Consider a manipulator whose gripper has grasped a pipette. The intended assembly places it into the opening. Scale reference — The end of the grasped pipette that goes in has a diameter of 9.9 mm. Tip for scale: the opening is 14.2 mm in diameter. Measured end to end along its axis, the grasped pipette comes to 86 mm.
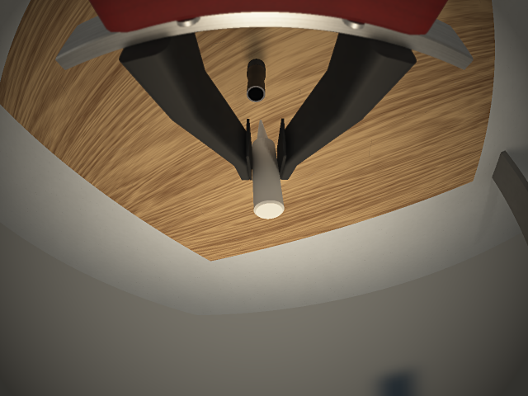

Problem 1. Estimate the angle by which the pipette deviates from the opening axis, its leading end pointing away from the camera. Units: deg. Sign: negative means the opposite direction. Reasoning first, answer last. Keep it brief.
If it were straight, the pipette would be seen about 32° from end-on
It's seen about 32° from end-on
Its tail end leans 32 - 32 = 0°
Answer: 0
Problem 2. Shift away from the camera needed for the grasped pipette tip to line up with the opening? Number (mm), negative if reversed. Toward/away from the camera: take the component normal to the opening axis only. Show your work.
Leading end at (260, 120), opening at (255, 94)
Gap along the axis ≈ 39.5 mm
Pushed straight in, it lands at (260, 98)
Its miss has a component of 4.7 px away from the camera
Scale that way ≈ 0.96 px/mm
Offset = 4.7 / 0.96 = 4.9 mm
Answer: -4.9
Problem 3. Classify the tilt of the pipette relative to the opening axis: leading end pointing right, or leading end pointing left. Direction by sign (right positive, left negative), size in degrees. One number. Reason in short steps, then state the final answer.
Leading end at (260, 120)
50 mm back along its center line: (264, 163)
If it were straight, that would be at (261, 163)
The difference has a component of 3.5 px right
At about 1.64 px/mm, that's 3.5 / 1.64 = 2.1 mm
Its tail end leans asin(2.1 / 50) = 2° that way, so its leading end points left
Answer: -2
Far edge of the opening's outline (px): (255, 100)
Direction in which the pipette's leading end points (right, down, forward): [-0.04, -0.79, 0.61]
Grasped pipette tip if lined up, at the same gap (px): (255, 115)
